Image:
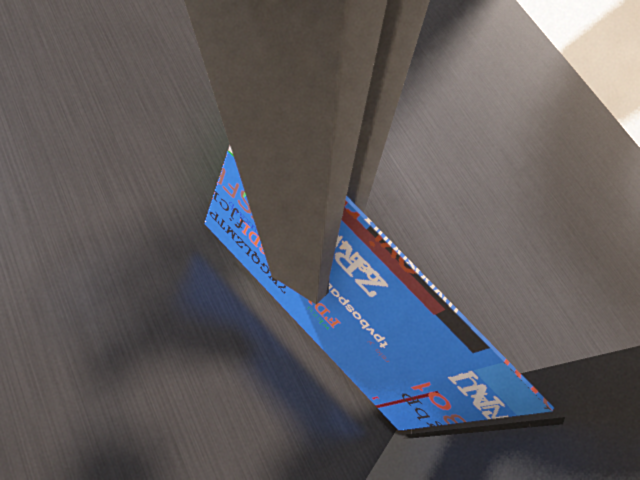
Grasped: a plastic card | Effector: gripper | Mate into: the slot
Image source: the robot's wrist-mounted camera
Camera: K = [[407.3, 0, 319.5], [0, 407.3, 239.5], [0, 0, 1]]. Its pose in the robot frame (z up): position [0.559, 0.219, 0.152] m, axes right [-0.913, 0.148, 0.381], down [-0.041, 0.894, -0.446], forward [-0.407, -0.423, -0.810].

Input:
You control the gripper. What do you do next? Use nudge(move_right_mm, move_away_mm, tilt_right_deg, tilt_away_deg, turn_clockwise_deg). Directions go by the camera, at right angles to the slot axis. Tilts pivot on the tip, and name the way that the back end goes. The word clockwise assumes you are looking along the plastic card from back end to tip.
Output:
nudge(-0.3, -0.2, 0, 0, 0)
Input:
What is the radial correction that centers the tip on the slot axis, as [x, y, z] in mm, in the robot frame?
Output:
[0.3, 0.3, 0.0]
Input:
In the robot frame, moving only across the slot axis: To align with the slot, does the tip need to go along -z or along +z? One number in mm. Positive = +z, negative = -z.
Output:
0.0
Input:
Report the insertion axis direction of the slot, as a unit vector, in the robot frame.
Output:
[-0.63, 0.77, 0.00]
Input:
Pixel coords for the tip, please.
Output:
(459, 421)
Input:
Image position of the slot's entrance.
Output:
(466, 430)
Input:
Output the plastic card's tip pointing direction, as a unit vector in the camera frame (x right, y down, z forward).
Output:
[0.69, 0.72, -0.07]
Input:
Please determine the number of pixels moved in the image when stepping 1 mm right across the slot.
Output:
4.1
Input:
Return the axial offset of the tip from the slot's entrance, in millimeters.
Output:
2.3
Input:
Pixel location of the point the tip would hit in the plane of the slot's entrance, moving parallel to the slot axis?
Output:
(466, 429)
